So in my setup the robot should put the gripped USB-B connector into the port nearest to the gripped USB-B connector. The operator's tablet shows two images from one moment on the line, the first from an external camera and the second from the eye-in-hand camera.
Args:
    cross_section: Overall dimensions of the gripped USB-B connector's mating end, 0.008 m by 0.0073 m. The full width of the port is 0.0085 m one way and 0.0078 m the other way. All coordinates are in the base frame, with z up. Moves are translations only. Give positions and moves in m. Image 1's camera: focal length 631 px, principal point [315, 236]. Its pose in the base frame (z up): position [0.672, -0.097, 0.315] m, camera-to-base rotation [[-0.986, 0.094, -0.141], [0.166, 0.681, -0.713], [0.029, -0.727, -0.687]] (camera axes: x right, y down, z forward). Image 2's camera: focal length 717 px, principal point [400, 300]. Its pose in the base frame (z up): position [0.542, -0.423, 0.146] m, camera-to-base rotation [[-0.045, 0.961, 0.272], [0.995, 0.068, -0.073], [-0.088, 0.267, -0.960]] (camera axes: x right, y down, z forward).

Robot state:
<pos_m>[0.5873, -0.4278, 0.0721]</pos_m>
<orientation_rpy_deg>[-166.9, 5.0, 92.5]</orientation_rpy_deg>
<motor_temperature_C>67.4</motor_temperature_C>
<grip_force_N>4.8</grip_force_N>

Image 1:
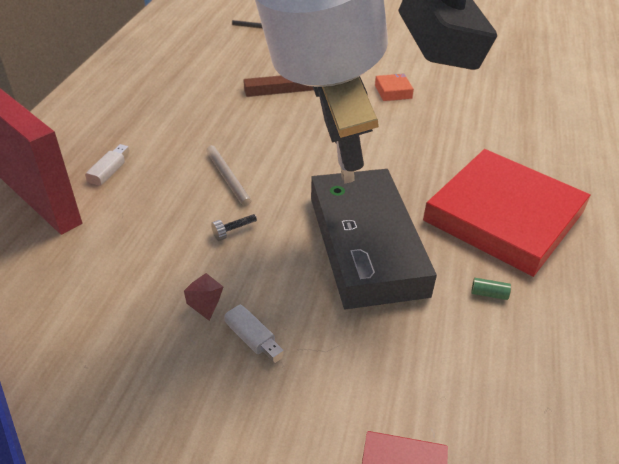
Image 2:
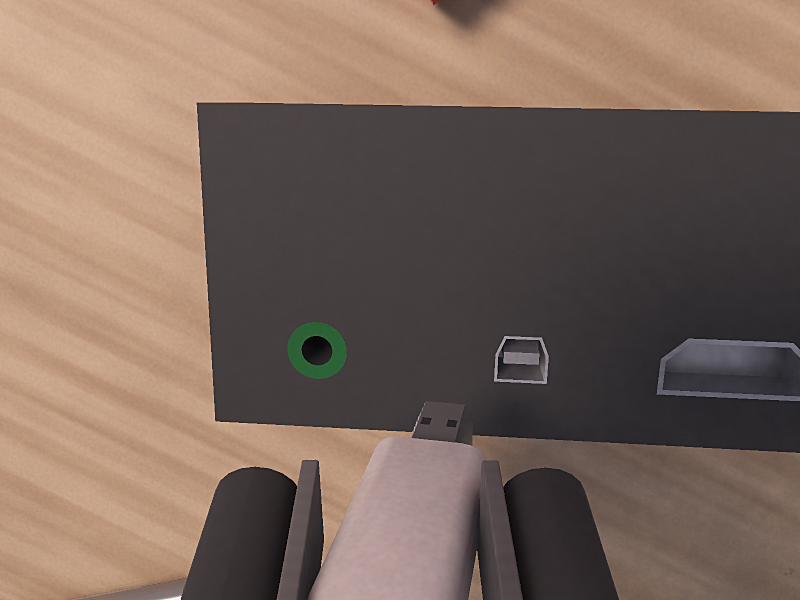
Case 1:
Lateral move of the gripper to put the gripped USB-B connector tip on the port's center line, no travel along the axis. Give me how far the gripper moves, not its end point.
[-0.0001, 0.0131, 0.0000]
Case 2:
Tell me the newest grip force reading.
4.8 N
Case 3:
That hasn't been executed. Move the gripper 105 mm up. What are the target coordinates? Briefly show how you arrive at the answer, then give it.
Now at [0.5873, -0.4278, 0.0721]
Move by [0.0000, 0.0000, 0.1050]
x: 0.5873 + 0.0000 = 0.5873
y: -0.4278 + 0.0000 = -0.4278
z: 0.0721 + 0.1050 = 0.1771
=> [0.5873, -0.4278, 0.1771]
